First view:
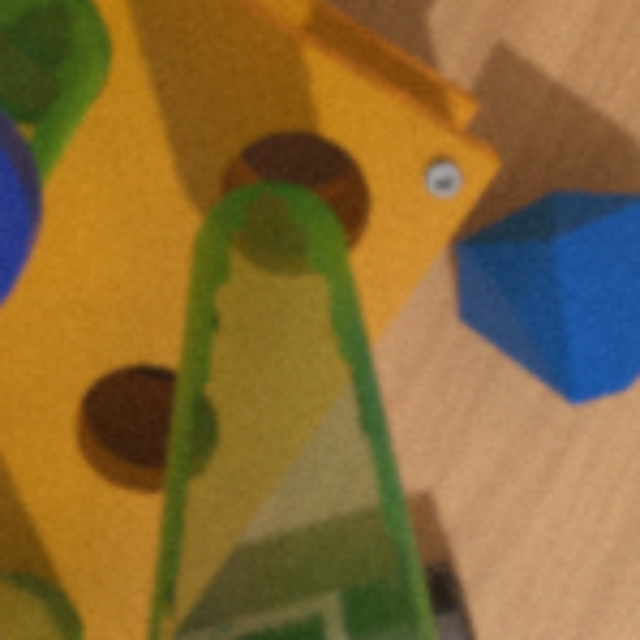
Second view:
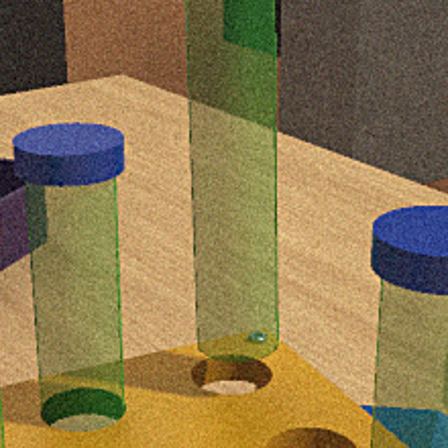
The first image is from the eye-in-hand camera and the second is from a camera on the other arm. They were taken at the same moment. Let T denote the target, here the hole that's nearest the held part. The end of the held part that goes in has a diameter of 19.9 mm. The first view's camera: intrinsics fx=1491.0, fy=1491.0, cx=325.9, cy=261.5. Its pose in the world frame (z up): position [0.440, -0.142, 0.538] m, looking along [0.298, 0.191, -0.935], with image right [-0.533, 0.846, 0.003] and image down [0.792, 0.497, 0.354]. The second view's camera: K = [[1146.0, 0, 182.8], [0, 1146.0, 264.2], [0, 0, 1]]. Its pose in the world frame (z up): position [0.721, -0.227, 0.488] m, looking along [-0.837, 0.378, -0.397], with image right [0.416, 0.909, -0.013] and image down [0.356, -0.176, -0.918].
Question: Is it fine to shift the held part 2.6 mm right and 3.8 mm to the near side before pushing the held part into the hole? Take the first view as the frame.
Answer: No. Tilt the held part's back end 2° left and 4° to the far side, pivoting on its tip. Then make that move, and guide it straight in.
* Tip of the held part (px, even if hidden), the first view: (270, 255)
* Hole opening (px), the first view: (294, 204)
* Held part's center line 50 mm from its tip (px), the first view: (278, 406)
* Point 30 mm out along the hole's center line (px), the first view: (289, 288)
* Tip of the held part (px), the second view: (237, 347)
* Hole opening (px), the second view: (231, 373)
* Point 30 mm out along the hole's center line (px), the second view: (232, 264)
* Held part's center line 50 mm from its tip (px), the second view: (233, 147)
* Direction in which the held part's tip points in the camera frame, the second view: [0.04, 0.94, 0.33]
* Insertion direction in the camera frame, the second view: [0.01, 0.92, 0.40]
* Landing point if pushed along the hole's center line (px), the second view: (237, 382)
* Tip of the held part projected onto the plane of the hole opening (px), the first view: (272, 229)
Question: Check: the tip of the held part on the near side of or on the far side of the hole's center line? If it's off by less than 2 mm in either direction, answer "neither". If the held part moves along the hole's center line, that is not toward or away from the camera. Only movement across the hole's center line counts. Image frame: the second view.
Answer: Near side
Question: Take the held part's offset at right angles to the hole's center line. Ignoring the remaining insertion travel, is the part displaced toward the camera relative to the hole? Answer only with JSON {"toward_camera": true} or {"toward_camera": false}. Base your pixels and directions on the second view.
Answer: {"toward_camera": true}
